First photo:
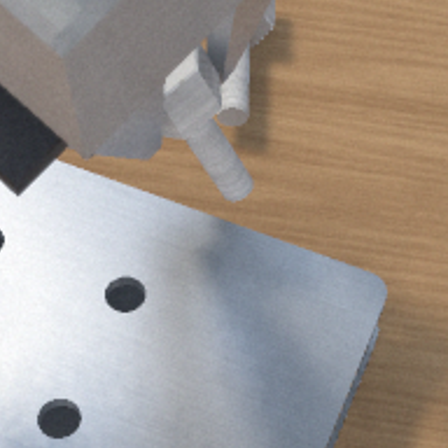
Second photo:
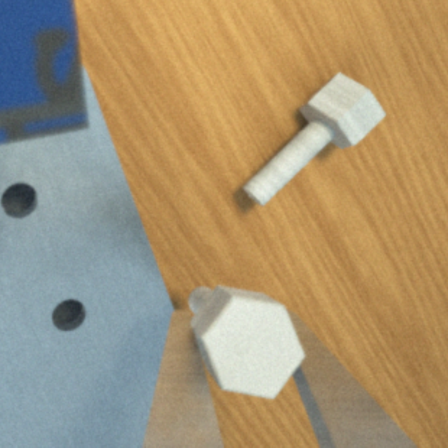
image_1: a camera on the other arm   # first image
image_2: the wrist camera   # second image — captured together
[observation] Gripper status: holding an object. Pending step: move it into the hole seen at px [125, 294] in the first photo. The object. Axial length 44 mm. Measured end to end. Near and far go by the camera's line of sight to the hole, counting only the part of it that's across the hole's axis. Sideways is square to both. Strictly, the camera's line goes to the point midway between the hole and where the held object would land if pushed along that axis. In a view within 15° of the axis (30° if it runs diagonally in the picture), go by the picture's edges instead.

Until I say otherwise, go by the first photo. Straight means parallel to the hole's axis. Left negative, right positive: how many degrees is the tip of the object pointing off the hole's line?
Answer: 24°
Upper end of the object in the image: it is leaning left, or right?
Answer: left
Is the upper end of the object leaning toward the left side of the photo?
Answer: Yes
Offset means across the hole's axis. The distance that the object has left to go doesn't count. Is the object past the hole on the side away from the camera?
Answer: Yes
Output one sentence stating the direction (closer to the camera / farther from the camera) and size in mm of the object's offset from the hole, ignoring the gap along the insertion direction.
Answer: The object is 26.4 mm farther from the camera.
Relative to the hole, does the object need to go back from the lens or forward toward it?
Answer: Forward toward the lens, 26.4 mm.
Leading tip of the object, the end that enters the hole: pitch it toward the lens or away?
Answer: Away
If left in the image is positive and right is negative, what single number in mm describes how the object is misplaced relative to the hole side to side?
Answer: -26.1 mm
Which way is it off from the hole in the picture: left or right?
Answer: Right
